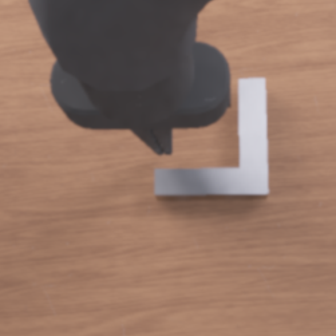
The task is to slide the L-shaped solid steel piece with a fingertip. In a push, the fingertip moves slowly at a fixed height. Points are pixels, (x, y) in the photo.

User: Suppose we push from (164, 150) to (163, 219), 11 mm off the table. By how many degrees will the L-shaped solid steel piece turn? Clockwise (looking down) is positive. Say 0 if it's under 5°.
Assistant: -32
